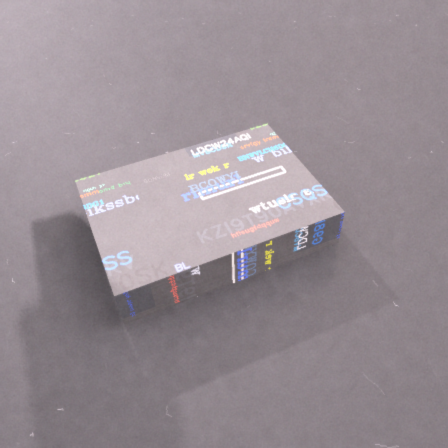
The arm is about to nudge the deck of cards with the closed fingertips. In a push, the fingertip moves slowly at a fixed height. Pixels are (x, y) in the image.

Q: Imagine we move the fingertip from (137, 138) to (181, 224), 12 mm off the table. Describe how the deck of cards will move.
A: It slides, and turns counterclockwise by about 35° (seen from above).
